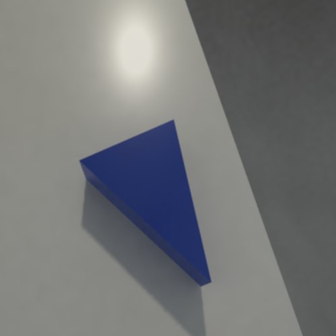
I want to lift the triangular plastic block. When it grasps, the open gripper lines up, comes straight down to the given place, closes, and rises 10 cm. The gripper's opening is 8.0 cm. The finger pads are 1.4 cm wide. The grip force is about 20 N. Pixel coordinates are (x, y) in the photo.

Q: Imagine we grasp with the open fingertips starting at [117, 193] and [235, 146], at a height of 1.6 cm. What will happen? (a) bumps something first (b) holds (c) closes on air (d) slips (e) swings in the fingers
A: a
